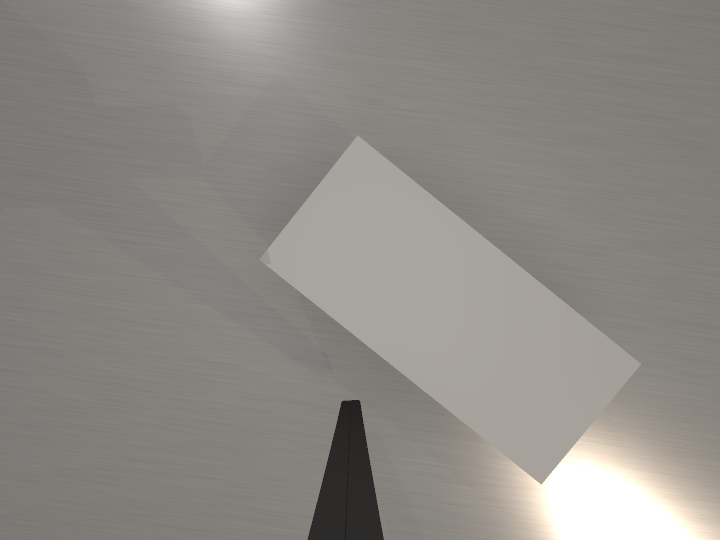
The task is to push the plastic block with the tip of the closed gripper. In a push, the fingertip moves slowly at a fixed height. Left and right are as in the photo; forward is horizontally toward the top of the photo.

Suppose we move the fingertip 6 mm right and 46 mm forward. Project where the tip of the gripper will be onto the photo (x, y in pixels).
[366, 291]

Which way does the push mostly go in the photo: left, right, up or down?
up

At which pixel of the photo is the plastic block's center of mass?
[438, 305]

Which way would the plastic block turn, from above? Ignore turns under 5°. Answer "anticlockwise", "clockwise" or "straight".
clockwise

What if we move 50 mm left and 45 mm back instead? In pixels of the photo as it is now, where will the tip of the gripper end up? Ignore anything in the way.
[227, 515]
